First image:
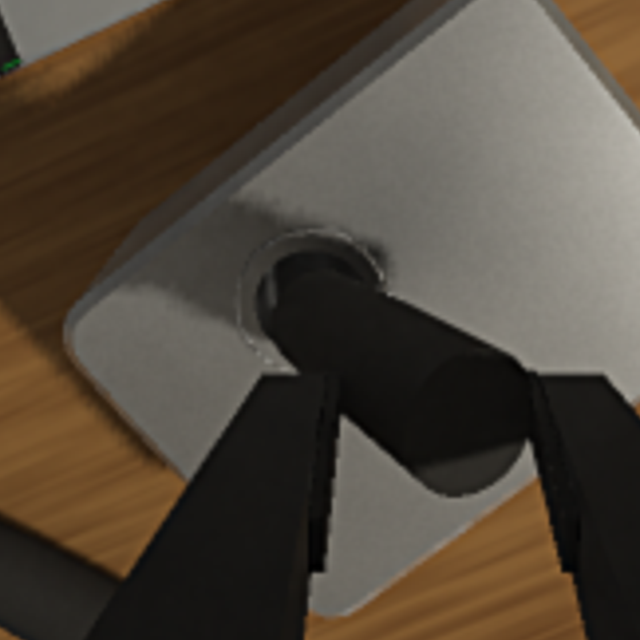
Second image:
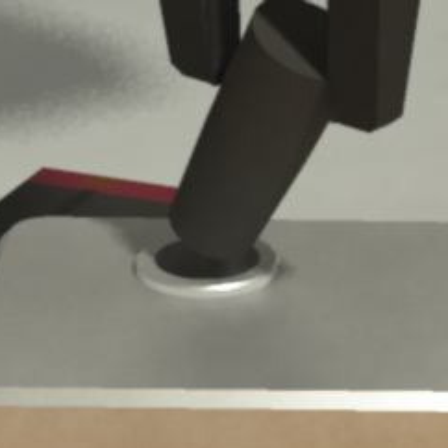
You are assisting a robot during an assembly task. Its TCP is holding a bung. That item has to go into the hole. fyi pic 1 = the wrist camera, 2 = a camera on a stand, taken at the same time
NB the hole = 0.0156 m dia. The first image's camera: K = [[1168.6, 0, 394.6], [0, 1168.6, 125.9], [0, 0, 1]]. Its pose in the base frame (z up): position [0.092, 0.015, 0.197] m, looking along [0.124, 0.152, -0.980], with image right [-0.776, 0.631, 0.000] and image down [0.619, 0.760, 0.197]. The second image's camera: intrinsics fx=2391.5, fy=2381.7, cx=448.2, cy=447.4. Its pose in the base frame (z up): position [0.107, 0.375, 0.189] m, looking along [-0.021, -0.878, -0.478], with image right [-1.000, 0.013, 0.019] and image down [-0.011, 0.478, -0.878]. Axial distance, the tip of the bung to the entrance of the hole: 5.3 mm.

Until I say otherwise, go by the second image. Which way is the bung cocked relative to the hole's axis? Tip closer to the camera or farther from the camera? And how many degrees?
farther, 20°
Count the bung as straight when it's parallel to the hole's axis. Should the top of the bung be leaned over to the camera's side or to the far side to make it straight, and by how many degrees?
To the far side, 20 degrees.
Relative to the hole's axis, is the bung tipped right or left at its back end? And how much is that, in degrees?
right, 22°
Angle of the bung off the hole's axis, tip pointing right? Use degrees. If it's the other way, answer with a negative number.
-22
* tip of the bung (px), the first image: (317, 318)
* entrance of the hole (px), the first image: (312, 304)
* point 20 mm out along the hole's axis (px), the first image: (300, 362)
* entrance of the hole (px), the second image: (207, 257)
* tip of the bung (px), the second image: (211, 226)
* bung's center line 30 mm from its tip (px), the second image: (287, 78)
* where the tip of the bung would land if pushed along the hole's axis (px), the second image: (212, 259)
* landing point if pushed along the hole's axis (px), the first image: (319, 304)
